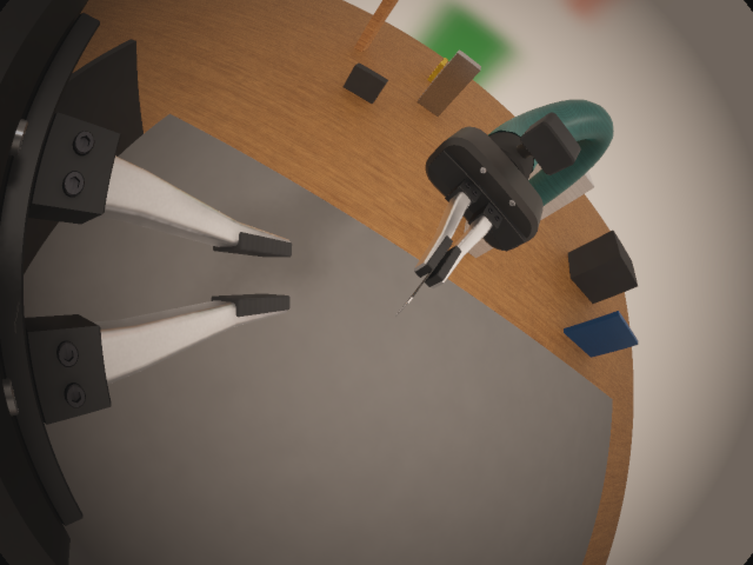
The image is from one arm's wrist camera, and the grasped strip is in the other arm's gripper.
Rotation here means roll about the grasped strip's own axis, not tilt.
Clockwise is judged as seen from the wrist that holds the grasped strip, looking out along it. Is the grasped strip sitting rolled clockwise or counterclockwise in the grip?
Clockwise
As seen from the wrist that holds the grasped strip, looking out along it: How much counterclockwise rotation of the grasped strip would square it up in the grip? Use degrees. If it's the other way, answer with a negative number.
13
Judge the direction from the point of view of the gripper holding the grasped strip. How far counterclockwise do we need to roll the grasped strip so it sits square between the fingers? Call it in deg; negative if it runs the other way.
13
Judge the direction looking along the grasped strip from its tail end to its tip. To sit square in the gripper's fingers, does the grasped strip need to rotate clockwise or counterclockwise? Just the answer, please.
Counterclockwise
